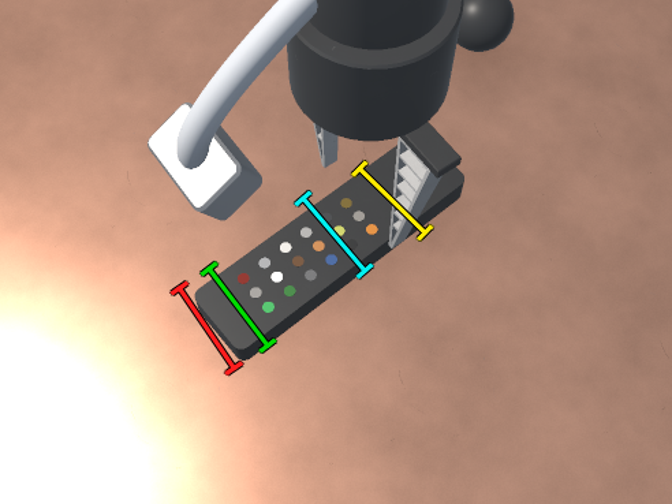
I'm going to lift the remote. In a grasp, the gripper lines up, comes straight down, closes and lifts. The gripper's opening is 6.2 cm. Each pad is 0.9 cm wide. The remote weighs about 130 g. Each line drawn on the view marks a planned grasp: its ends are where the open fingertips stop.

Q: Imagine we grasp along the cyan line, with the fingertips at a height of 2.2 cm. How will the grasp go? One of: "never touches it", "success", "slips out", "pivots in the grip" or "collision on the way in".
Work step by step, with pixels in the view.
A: Open fingertips: [303, 198] and [364, 270]
Way in: clear.
Between the pads: nothing. They close 0.2 cm short of it.
Answer: never touches it
